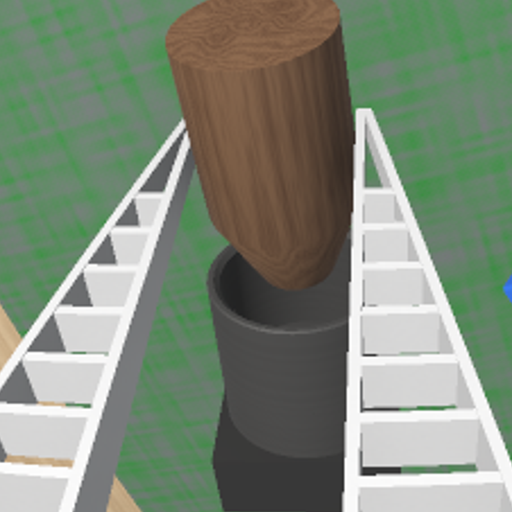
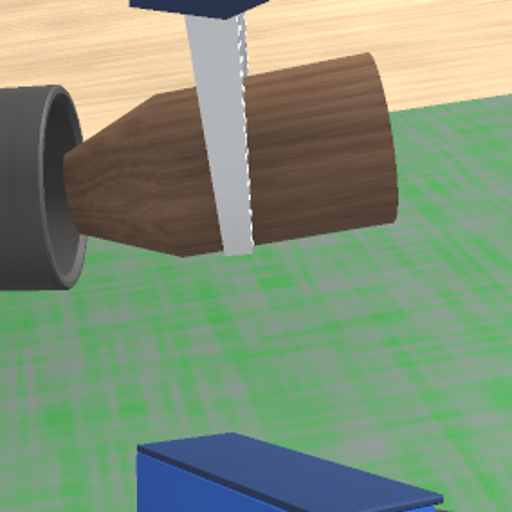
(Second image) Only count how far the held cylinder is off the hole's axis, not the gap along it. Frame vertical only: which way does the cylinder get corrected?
Toward the top

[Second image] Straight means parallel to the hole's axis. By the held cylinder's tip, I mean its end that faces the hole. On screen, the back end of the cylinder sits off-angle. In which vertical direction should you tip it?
Down

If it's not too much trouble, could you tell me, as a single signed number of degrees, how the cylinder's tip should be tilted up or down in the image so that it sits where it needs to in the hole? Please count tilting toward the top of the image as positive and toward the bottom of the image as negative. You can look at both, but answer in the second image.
+8°
